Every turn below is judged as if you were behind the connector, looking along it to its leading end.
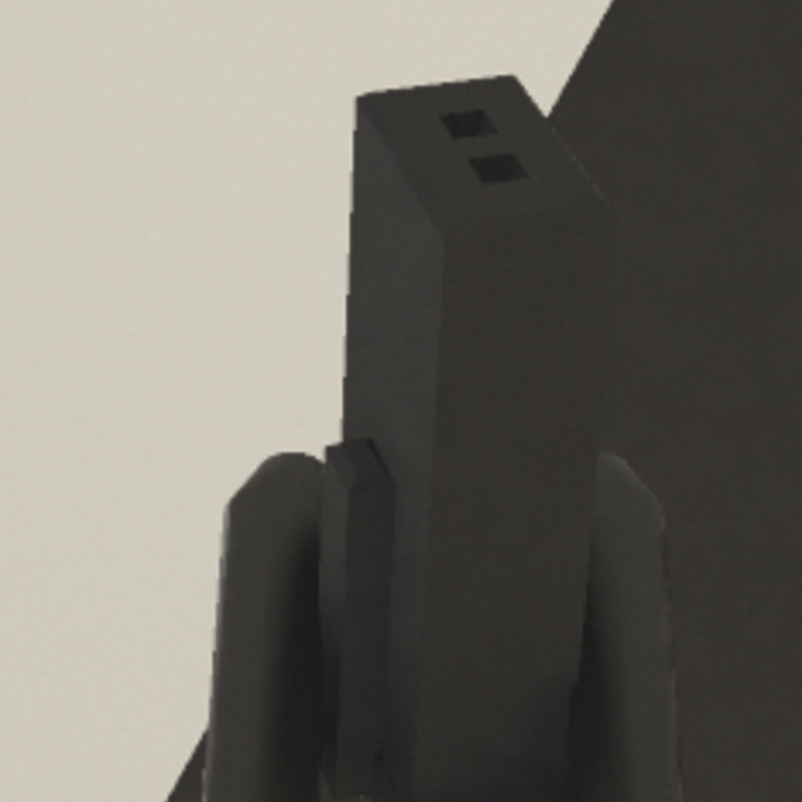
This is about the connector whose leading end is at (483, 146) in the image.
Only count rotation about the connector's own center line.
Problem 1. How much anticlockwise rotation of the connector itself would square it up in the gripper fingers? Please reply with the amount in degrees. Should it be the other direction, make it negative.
19
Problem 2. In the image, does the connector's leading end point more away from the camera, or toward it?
toward
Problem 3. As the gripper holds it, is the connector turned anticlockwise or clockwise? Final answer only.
clockwise
